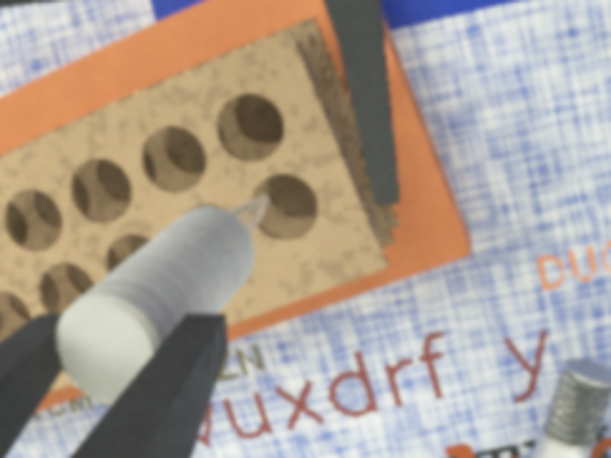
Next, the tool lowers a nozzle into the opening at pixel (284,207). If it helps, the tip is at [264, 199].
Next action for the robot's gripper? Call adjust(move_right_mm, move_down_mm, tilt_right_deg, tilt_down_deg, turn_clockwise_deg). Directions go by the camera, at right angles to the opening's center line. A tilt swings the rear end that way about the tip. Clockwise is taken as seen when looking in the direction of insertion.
adjust(-0.3, 7.4, 4, 0, 0)
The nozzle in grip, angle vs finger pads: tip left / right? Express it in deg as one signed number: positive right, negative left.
+6
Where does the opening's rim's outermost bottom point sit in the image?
[285, 240]
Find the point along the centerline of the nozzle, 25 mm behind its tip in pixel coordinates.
[229, 233]
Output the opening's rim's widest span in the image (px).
69
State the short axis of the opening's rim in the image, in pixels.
65
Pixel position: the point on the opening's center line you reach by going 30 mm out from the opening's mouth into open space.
[257, 245]
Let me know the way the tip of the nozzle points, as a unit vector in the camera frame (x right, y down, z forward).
[0.10, -0.35, 0.93]
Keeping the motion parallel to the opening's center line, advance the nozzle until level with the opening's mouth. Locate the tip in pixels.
[284, 174]
